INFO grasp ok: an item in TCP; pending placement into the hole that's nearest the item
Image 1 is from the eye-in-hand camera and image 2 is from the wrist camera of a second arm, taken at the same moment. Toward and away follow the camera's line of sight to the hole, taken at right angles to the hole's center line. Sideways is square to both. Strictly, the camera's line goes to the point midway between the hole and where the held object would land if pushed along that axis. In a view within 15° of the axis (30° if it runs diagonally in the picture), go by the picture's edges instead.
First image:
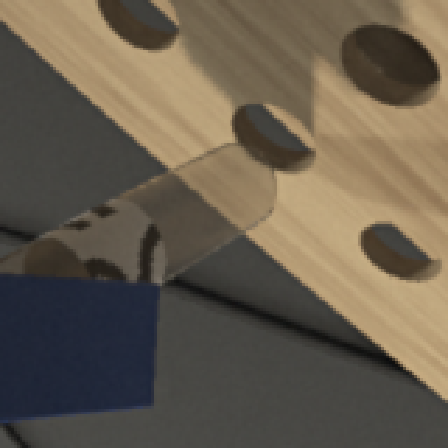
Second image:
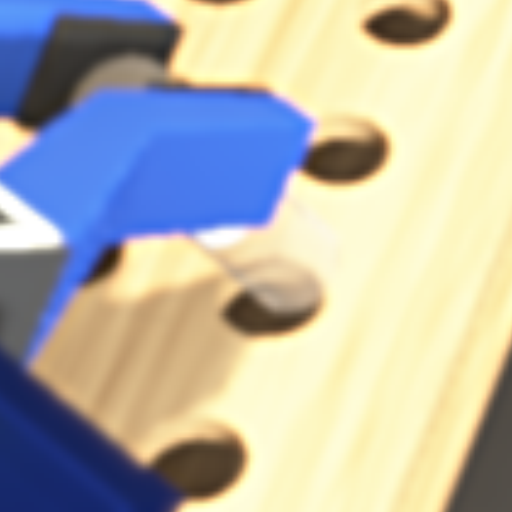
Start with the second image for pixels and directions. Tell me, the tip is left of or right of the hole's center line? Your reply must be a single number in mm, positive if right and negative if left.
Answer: 3.2
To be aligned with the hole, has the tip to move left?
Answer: yes
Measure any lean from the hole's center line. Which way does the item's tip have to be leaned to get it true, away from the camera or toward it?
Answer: Toward
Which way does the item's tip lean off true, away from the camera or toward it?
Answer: Away
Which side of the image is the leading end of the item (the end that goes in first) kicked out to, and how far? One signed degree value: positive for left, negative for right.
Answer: -20°
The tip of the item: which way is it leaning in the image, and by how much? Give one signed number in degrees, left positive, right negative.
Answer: -20°
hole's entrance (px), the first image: [273, 138]
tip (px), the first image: [245, 181]
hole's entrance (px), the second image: [270, 297]
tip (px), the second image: [297, 266]
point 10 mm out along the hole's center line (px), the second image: [264, 236]
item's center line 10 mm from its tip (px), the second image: [261, 234]
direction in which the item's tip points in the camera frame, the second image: [0.26, 0.26, 0.93]
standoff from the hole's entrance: 5.3 mm
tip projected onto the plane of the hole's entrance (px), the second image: [300, 298]
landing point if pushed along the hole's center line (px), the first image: [264, 151]
